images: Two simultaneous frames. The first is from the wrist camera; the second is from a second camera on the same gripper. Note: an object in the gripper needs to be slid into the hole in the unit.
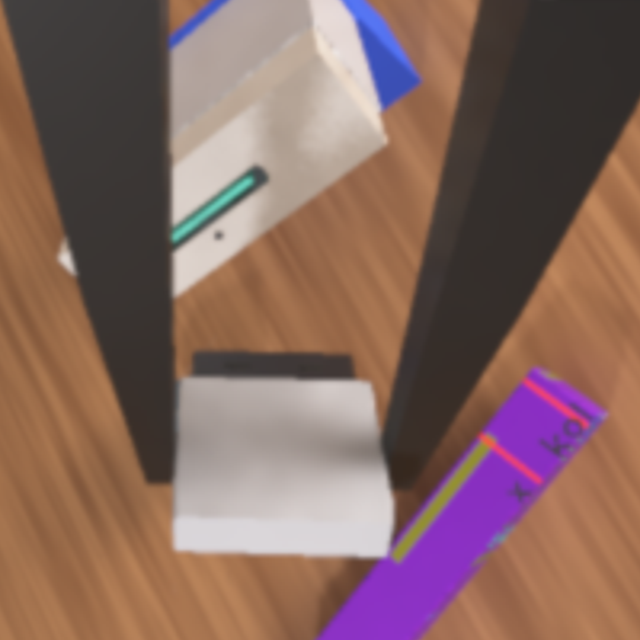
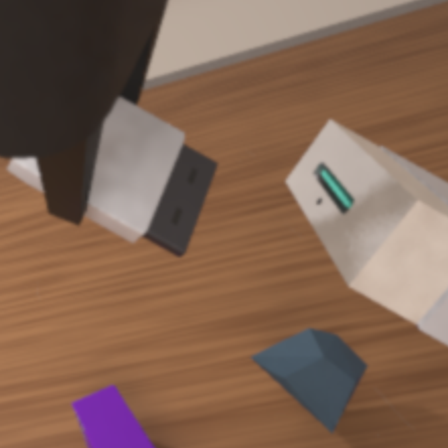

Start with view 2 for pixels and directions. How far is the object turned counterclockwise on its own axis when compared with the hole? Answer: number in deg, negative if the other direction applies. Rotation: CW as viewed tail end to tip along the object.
-40

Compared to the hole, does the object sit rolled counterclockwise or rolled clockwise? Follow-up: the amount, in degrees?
40° clockwise

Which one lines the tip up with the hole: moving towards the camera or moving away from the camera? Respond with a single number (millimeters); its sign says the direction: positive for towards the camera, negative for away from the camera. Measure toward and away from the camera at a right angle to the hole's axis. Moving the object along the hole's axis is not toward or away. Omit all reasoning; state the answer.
5.8

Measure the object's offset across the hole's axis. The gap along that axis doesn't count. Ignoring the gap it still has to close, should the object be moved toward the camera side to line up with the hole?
Yes
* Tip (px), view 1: (272, 359)
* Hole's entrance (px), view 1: (202, 217)
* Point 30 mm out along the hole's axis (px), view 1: (199, 290)
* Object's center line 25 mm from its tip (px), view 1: (276, 437)
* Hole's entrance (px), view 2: (331, 185)
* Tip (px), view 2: (199, 208)
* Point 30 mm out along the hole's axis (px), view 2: (231, 129)
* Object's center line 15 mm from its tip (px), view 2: (151, 181)
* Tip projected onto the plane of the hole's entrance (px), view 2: (279, 253)
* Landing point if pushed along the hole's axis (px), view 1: (268, 296)
